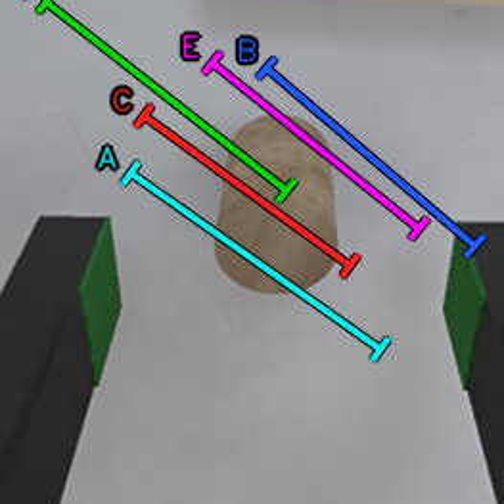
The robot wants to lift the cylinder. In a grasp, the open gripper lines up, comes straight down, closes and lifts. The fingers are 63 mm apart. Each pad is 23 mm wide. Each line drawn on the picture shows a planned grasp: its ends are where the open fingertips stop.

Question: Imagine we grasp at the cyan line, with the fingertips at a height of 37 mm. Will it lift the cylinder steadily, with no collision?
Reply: No.
